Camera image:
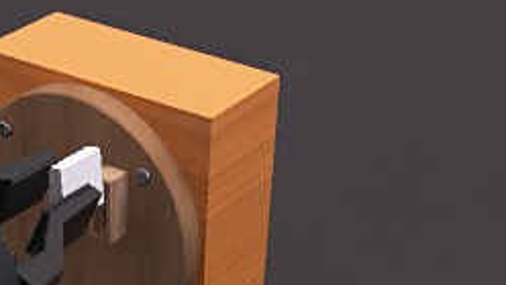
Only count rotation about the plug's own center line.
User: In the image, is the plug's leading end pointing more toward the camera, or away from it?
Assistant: away
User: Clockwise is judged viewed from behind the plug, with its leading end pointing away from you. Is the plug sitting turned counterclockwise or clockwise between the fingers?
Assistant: counterclockwise
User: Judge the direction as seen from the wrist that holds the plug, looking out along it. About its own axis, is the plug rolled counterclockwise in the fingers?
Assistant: yes
